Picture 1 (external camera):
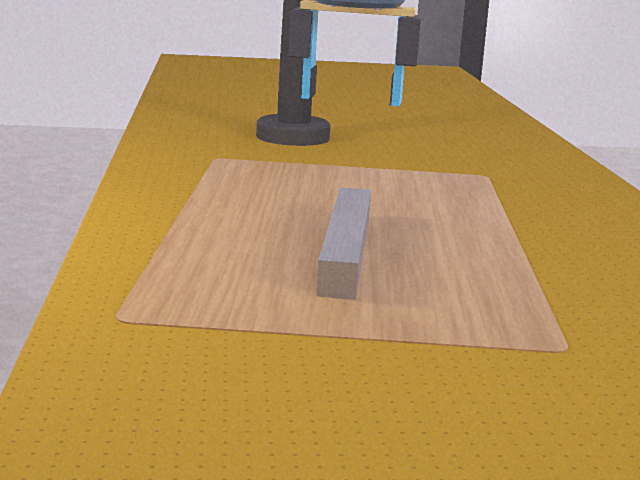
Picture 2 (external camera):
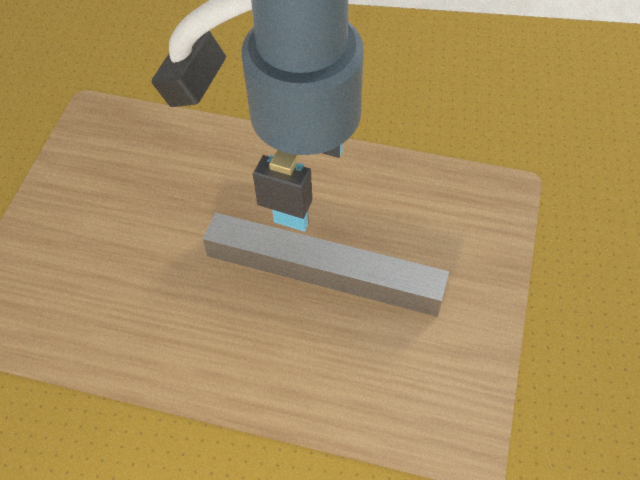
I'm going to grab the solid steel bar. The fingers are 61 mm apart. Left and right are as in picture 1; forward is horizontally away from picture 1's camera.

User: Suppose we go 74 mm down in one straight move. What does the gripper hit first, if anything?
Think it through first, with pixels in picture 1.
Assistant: Path of the gripper's tip: (351, 99) to (345, 191)
Height above the table: 124 mm to 49 mm
Nothing is in the way.
Answer: Nothing
